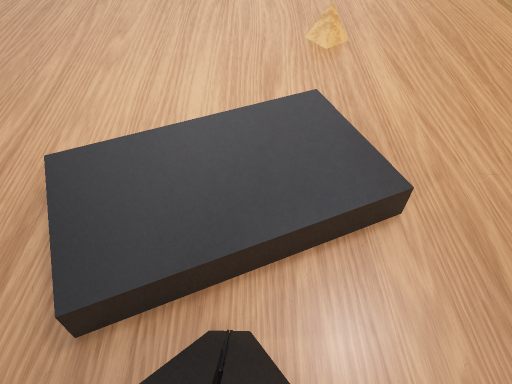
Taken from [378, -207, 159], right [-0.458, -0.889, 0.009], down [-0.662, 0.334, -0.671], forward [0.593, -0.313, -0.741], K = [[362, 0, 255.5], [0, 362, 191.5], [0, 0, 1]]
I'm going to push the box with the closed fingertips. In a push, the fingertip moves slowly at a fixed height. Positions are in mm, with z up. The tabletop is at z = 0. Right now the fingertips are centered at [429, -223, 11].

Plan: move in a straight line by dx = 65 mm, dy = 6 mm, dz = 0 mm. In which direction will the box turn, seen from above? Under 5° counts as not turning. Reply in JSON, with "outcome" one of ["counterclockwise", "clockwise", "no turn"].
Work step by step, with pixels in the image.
The push goes from [229, 342] to [164, 229].
In the image, it goes mostly up.
The center of mass is at [223, 184].
The push's line passes left of the center of mass.
Pushing up, left of the center of mass, turns it clockwise.
Answer: {"outcome": "clockwise"}
